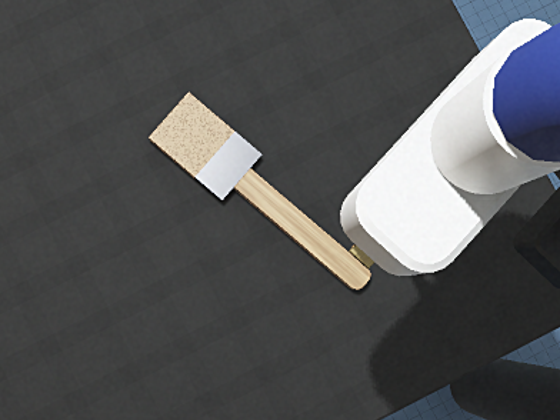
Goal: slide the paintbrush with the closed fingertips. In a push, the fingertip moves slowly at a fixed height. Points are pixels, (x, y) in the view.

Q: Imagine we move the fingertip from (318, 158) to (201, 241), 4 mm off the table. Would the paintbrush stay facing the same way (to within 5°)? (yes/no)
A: no
